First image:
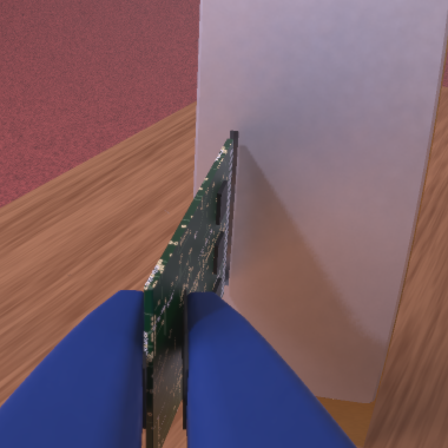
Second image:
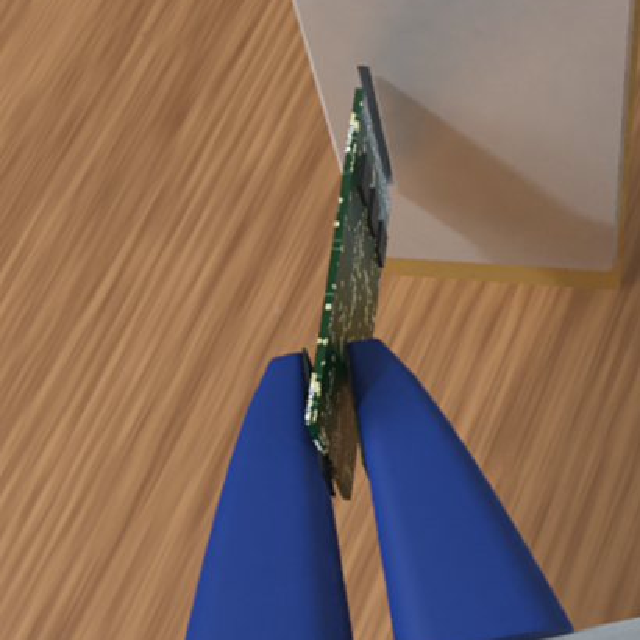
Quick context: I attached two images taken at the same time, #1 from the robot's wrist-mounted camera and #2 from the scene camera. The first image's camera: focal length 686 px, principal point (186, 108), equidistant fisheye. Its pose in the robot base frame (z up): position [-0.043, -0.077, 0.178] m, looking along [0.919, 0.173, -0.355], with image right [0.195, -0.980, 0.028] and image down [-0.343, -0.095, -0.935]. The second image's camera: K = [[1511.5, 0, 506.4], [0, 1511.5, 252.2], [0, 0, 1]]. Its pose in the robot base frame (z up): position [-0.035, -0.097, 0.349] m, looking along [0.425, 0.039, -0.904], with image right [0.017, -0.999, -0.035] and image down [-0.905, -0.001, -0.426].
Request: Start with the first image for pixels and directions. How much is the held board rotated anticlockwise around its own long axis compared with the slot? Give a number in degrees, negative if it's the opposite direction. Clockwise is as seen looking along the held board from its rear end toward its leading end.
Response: 0.0
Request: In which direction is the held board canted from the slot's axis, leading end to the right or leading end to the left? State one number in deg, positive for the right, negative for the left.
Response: -0.2
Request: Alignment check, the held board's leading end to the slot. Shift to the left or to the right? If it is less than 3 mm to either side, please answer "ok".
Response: ok
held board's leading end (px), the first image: (225, 220)
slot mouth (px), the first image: (229, 212)
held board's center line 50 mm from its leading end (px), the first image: (171, 340)
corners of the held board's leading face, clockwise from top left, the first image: (227, 139), (233, 140), (224, 292), (218, 291)
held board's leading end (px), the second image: (374, 148)
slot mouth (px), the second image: (377, 129)
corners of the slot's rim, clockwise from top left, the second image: (357, 65), (368, 66), (395, 185), (384, 184)
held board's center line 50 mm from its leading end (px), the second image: (340, 387)
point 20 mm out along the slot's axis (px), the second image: (364, 219)
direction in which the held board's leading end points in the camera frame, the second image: [0.09, -0.90, 0.42]
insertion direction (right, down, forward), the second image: [0.09, -0.90, 0.42]
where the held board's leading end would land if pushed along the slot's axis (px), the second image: (377, 129)
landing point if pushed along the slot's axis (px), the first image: (229, 212)
